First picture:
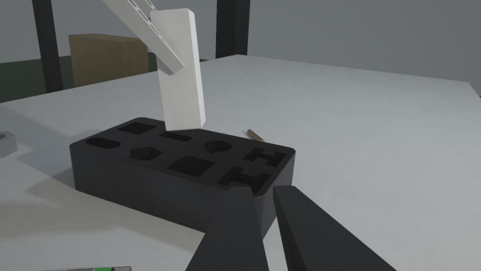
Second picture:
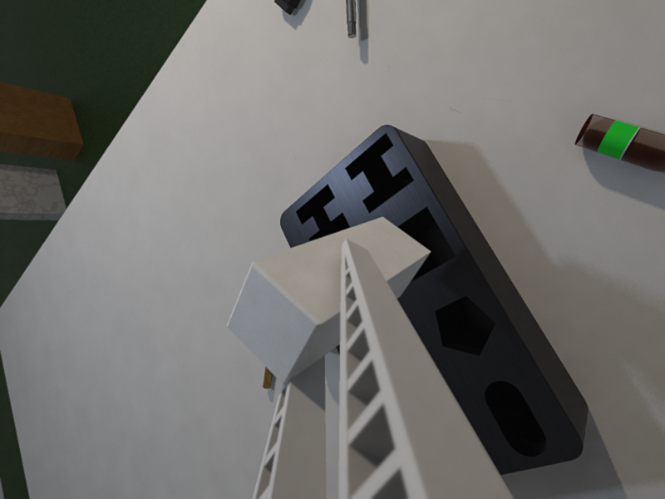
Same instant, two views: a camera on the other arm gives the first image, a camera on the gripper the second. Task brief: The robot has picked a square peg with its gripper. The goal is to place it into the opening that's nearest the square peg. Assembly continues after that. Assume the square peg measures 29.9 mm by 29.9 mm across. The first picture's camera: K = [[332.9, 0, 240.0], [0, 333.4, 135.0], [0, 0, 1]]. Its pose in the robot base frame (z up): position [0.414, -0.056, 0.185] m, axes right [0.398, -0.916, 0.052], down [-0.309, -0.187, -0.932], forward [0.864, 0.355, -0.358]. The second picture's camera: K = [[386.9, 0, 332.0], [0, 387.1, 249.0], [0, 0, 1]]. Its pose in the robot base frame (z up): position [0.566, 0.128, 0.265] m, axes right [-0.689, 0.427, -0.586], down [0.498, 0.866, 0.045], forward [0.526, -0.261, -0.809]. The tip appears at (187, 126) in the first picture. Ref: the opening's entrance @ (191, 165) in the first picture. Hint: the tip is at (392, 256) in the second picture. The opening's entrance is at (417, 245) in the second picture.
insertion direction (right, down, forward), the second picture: [0.59, -0.05, 0.81]
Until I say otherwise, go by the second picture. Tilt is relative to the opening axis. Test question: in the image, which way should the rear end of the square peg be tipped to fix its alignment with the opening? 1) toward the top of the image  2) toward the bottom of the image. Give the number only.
1
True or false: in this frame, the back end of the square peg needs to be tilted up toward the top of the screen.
True
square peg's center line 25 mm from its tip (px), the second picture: (370, 268)
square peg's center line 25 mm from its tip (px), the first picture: (183, 97)
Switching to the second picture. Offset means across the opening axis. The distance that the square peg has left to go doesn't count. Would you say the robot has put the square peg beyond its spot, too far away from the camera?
No
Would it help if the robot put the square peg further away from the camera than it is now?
Yes
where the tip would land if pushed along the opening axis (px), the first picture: (187, 164)
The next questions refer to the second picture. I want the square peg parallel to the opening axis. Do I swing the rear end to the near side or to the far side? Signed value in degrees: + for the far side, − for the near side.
+1
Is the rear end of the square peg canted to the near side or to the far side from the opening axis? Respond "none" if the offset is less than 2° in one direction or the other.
none
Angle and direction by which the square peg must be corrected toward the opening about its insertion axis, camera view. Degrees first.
23° clockwise
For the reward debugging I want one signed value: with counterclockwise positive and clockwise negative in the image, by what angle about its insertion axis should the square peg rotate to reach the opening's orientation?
-23°
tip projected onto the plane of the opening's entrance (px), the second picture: (421, 252)
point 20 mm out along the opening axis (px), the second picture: (403, 246)
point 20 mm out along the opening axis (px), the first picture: (191, 145)
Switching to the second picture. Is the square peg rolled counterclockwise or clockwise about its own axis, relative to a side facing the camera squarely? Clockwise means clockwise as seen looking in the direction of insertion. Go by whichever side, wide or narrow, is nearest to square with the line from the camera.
counterclockwise
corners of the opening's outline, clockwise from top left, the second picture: (383, 236), (426, 206), (456, 256), (408, 283)
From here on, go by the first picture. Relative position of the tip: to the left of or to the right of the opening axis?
left
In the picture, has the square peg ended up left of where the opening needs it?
Yes
